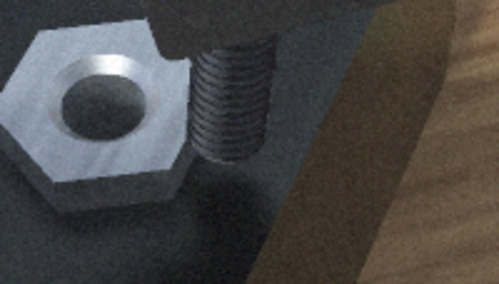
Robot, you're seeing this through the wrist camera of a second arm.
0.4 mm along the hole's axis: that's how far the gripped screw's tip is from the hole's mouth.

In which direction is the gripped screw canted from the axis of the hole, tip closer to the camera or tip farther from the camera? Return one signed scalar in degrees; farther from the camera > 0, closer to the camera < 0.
-3
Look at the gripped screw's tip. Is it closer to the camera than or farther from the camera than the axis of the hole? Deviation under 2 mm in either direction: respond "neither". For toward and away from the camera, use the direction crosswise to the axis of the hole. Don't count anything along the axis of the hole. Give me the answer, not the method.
Closer
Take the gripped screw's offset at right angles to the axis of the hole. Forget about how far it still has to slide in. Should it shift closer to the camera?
No
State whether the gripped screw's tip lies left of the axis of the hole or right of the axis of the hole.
Right
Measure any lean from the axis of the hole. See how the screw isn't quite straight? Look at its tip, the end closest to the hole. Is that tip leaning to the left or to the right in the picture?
Left
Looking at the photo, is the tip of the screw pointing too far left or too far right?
It's pointing too far left.
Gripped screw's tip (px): (225, 135)
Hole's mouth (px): (102, 98)
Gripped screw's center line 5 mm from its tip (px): (230, 89)
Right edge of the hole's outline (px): (146, 95)
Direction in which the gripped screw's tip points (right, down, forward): [-0.06, 0.64, 0.77]
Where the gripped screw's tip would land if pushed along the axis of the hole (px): (226, 138)
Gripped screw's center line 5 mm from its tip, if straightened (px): (224, 92)
